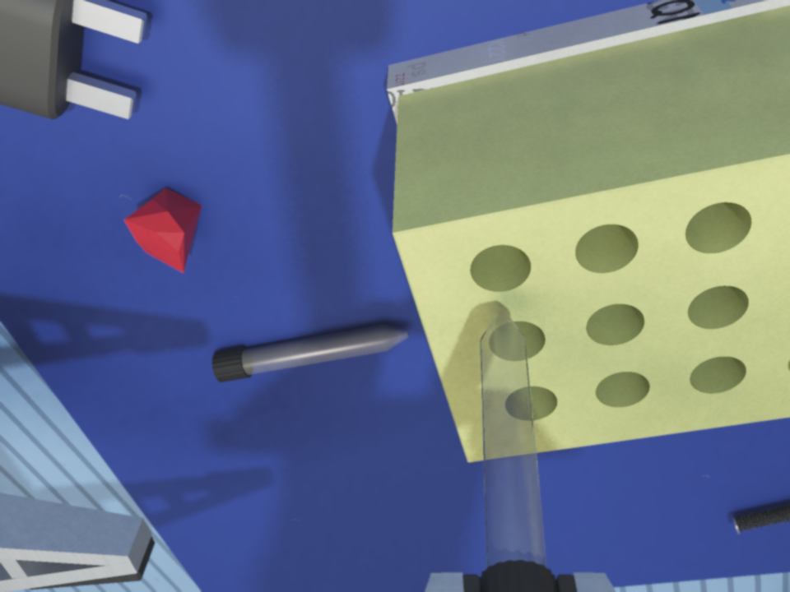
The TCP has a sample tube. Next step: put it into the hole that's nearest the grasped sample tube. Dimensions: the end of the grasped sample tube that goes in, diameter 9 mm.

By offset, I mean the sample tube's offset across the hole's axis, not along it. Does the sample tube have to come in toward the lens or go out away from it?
in

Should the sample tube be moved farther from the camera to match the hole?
No

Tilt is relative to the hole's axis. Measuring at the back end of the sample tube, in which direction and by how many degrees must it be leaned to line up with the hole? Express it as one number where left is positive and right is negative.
-2°

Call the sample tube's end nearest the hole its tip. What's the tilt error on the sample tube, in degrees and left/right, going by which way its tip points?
2° right

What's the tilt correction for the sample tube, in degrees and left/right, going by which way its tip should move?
2° left

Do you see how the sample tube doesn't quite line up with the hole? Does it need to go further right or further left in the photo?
It needs to go further right.

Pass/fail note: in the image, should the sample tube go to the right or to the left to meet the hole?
To the right
